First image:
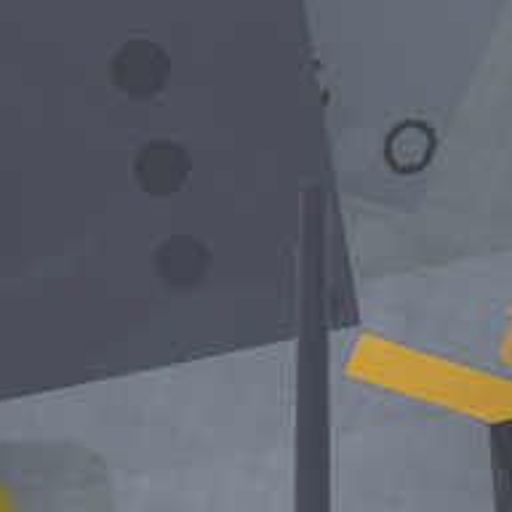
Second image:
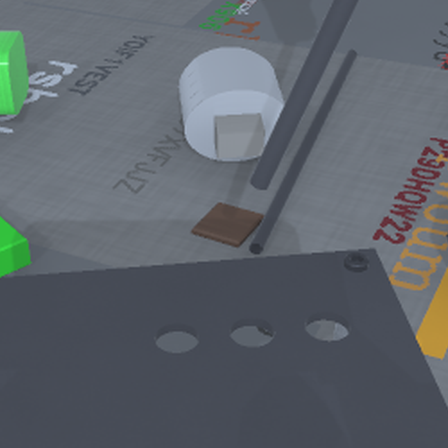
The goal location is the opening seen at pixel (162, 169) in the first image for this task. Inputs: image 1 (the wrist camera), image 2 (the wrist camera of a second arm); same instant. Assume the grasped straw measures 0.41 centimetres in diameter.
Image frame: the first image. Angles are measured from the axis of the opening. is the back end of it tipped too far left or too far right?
left
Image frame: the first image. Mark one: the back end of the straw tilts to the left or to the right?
left
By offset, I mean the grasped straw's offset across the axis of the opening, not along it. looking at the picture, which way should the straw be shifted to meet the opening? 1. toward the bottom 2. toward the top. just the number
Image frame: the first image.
1
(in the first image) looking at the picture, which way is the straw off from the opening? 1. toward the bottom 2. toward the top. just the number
2
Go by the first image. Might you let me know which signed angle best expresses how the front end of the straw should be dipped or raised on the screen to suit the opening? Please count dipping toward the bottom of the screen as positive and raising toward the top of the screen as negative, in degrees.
+19°
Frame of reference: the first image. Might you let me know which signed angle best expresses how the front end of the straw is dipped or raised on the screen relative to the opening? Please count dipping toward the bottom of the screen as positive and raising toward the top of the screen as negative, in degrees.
-19°
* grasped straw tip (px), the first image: (313, 198)
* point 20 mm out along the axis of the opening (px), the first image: (161, 203)
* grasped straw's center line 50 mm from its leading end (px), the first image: (312, 440)
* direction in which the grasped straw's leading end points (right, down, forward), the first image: [0.14, -0.71, 0.69]
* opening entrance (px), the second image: (252, 332)
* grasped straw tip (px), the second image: (259, 183)
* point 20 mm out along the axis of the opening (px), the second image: (257, 249)
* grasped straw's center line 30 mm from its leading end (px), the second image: (323, 48)
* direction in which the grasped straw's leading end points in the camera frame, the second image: [-0.25, 0.62, 0.74]
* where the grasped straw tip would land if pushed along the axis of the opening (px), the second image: (254, 269)
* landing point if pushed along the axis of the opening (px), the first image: (303, 161)
